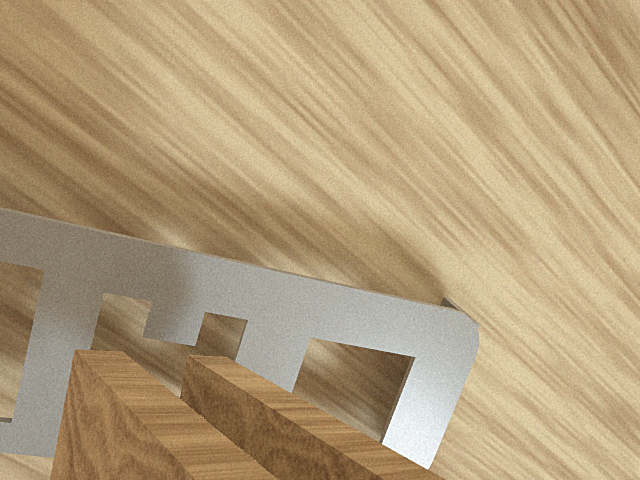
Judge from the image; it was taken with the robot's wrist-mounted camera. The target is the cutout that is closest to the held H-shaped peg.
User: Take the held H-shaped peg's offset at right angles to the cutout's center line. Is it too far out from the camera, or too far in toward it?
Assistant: Too far out from the camera, 3.1 mm.
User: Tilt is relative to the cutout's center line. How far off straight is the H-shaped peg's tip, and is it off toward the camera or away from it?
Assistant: 14°, away from the camera
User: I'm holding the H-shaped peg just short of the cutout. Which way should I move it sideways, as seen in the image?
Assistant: Right.
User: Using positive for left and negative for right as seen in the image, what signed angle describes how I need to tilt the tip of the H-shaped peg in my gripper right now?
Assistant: -19°
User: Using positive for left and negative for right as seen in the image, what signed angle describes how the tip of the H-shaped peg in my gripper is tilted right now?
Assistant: 19°
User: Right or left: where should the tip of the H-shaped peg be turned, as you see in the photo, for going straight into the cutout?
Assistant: right
